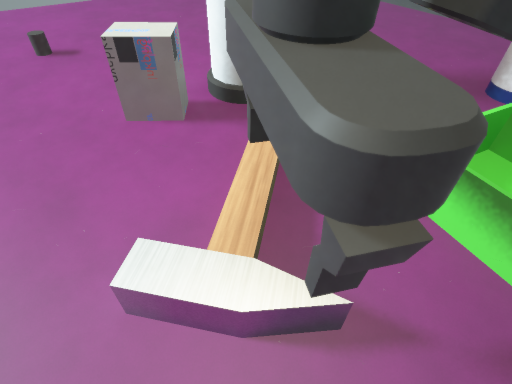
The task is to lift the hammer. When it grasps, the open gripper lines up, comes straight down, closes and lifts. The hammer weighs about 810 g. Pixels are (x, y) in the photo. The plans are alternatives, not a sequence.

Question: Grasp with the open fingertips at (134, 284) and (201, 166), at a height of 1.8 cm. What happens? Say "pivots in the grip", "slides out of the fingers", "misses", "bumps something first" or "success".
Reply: bumps something first

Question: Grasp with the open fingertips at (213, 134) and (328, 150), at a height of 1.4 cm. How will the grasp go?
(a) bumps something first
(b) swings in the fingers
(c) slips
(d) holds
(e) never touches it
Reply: b

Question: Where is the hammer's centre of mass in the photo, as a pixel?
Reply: (219, 276)
